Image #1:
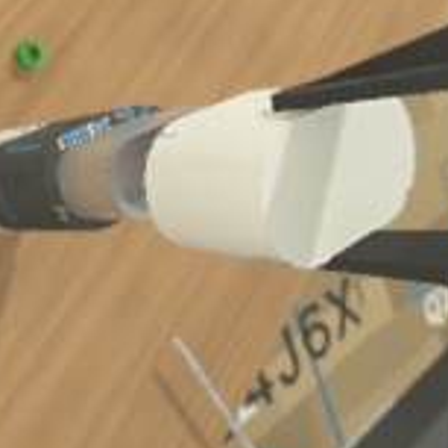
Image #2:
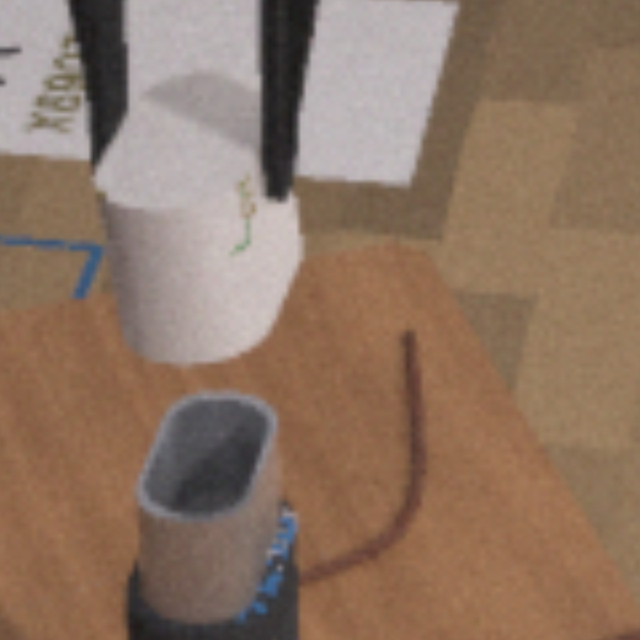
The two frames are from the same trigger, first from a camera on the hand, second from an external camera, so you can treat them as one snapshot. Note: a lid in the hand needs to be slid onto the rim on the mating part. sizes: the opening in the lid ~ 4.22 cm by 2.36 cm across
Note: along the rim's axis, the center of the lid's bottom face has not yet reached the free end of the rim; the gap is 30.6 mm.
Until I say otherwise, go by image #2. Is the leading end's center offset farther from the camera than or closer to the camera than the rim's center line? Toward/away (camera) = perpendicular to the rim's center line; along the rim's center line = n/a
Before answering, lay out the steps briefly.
Image #2: leading end at [213, 291], rim at [207, 455]
Image #1: leading end at [228, 165], rim at [173, 160]
Let g be the gap along the axis, d the offset away from image #2's camera, and s the offset to the right in image #2
s ≈ 2.3 mm
In image #2 it looks 29.4 mm out along the axis: 0.8 g + 0.6 d = 29.4
In image #1 it looks 11.7 mm out along the axis: 0.6 g - 0.69 d - 0.4 s = 11.7
Solving: g = 30.5 mm, d = 8.3 mm
Answer: farther
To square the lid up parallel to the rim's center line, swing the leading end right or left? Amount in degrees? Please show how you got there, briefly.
Leading end at [213, 291]
30 mm back along its center line: [189, 150]
If it were straight, that would be at [208, 150]
The difference has a component of 18.3 px left
At about 5.71 px/mm, that's 18.3 / 5.71 = 3.2 mm
Its rear end leans asin(3.2 / 30) = 6° that way, so its leading end points right
Answer: left, 6 degrees
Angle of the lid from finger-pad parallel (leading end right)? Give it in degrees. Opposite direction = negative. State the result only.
6
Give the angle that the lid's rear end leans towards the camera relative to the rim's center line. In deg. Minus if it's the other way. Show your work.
If it were straight, the lid would be seen about 56° from end-on
It's seen about 57° from end-on
Its rear end leans 57 - 56 = 1° farther from the camera, so its leading end points closer to the camera
Answer: -1
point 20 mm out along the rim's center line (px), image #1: [224, 155]
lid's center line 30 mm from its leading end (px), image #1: [336, 173]
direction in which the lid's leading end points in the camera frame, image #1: [-0.71, -0.03, 0.71]
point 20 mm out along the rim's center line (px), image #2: [204, 367]
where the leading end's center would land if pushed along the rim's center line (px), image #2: [218, 427]
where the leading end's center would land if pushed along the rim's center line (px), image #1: [147, 172]
